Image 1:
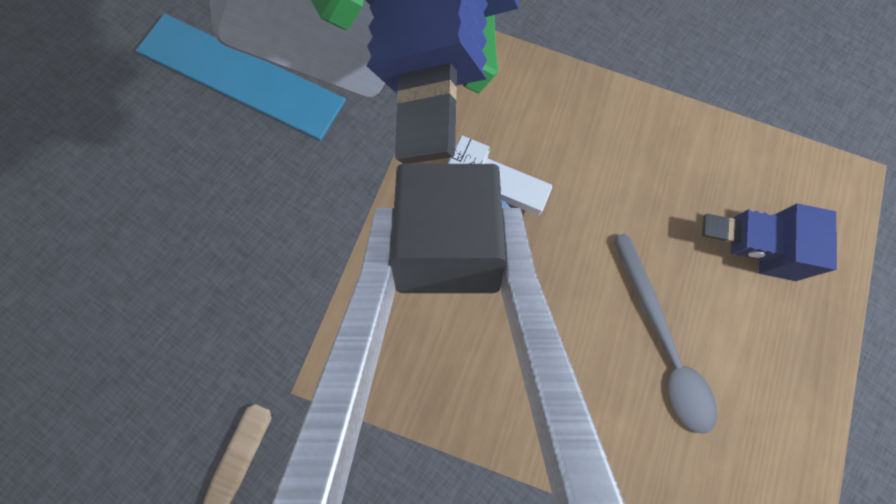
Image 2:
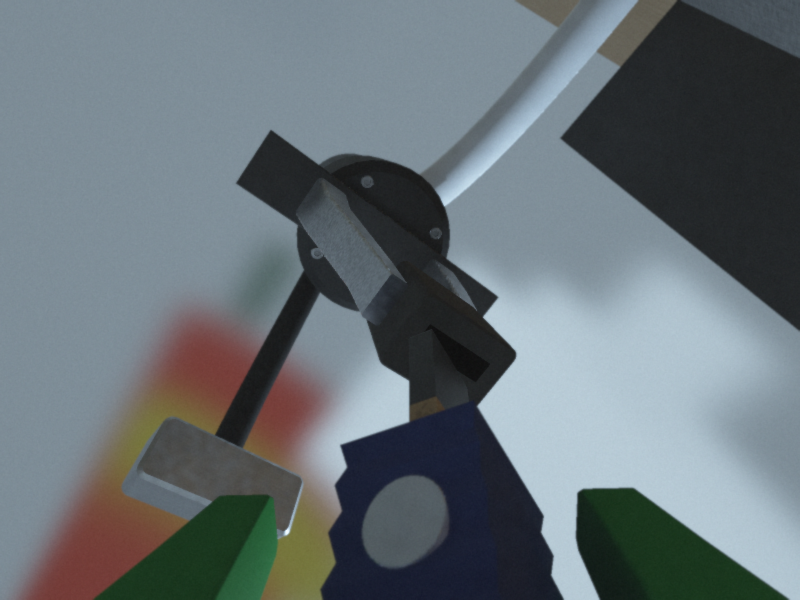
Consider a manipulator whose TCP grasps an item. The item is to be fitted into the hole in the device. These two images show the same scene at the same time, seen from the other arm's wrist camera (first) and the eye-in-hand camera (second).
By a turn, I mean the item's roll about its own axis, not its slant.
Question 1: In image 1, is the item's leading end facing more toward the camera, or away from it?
Toward
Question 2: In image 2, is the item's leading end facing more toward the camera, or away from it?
Away
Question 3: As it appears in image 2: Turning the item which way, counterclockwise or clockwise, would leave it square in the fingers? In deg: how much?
Clockwise, 24.4 deg
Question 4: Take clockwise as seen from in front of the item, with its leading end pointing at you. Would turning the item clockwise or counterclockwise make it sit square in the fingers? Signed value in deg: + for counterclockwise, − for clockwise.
24.4
